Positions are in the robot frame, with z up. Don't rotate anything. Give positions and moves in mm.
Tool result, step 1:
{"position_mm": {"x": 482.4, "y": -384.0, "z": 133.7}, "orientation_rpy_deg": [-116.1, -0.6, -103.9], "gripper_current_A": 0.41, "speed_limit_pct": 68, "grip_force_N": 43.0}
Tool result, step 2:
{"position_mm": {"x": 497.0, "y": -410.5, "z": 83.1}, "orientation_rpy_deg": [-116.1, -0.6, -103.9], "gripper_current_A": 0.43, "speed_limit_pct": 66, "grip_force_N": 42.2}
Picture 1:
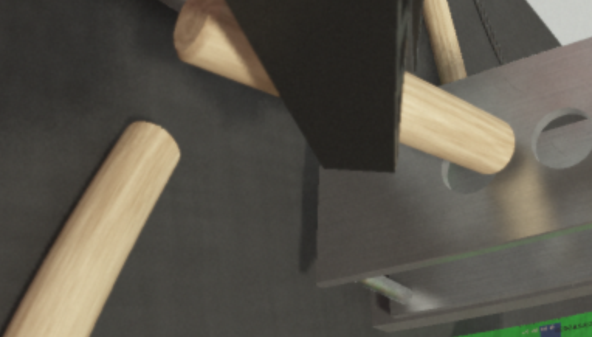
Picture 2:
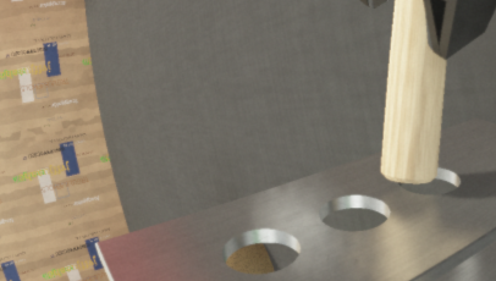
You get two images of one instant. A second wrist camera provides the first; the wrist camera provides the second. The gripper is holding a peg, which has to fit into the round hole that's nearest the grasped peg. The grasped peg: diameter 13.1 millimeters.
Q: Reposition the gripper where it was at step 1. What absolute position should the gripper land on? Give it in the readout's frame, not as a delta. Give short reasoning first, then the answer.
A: Now at {"x": 497.0, "y": -410.5, "z": 83.1}
Move by {"x": -14.6, "y": 26.5, "z": 50.6}
x: 497.0 - 14.6 = 482.4
y: -410.5 + 26.5 = -384.0
z: 83.1 + 50.6 = 133.7
Final answer: {"x": 482.4, "y": -384.0, "z": 133.7}
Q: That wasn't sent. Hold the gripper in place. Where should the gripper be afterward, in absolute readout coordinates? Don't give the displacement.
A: {"x": 497.0, "y": -410.5, "z": 83.1}
